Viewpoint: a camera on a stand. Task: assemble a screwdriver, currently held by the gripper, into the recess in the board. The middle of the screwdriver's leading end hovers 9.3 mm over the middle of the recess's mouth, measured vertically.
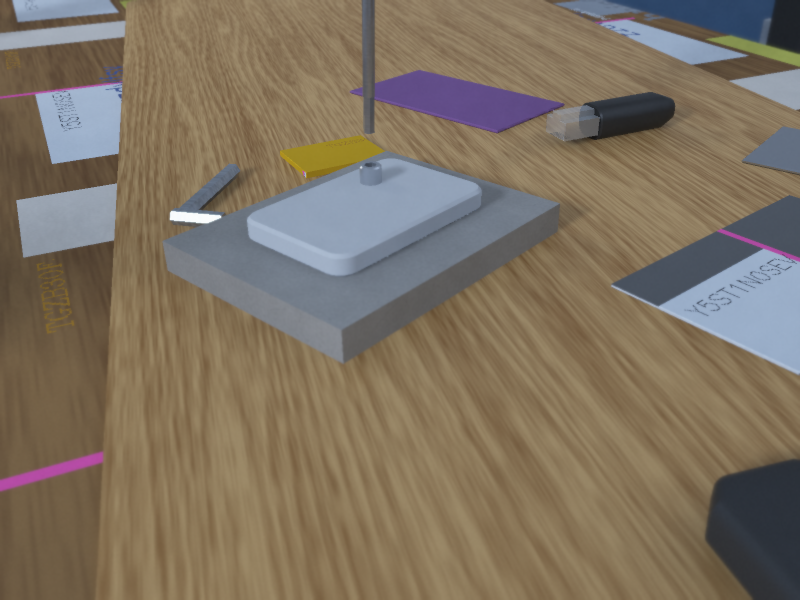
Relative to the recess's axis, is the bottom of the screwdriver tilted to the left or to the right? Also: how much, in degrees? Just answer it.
2° left
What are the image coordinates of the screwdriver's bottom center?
[369, 132]
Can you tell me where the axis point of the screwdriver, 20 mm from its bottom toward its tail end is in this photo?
[368, 57]
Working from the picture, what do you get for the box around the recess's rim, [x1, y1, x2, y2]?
[364, 162, 376, 167]
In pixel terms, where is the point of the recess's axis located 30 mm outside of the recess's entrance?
[366, 55]
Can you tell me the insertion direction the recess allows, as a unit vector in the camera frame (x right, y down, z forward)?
[0.01, 0.86, 0.51]
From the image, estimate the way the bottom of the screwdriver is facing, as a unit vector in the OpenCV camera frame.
[-0.02, 0.86, 0.51]
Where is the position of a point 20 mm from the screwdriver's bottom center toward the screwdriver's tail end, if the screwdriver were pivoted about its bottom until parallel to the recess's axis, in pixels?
[366, 57]
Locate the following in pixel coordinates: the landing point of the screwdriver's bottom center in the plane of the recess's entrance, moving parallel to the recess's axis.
[370, 164]
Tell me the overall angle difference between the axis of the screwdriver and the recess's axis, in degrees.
2
